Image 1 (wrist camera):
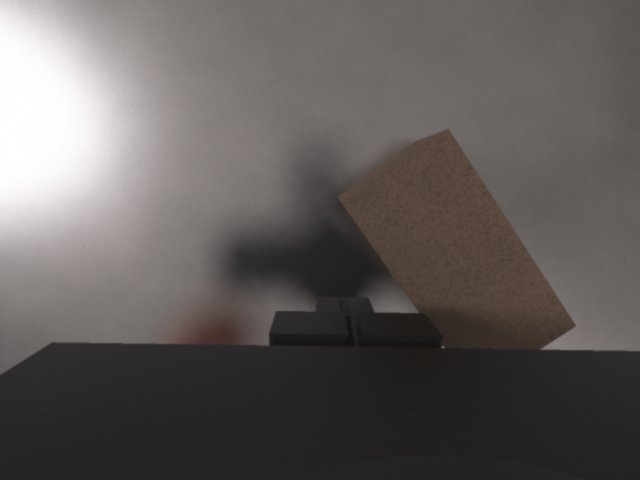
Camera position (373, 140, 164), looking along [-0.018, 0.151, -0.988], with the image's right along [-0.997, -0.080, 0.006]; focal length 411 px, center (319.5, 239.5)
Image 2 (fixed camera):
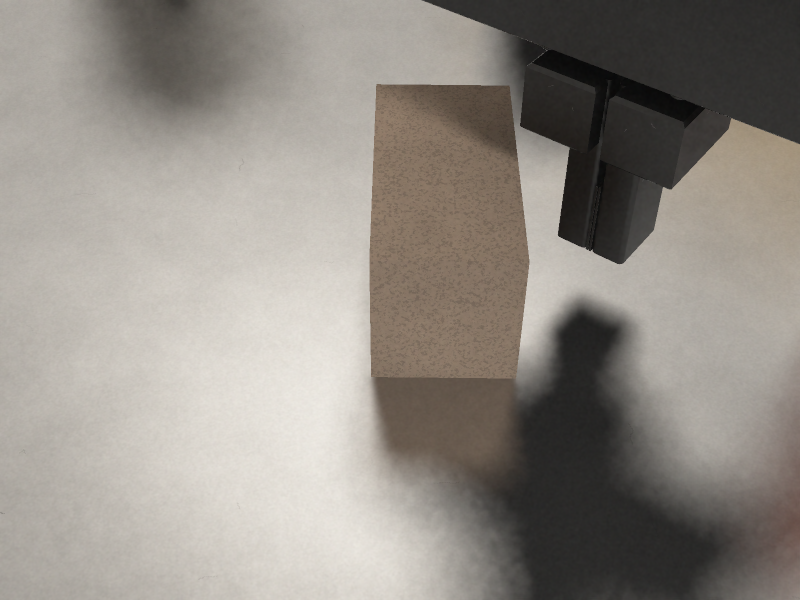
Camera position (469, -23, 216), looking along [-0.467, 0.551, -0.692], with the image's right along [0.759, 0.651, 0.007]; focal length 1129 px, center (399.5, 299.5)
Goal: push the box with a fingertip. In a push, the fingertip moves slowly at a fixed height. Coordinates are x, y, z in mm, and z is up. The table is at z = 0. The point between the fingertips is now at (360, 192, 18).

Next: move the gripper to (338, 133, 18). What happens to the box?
It slides, and turns clockwise by about 45° (seen from above).
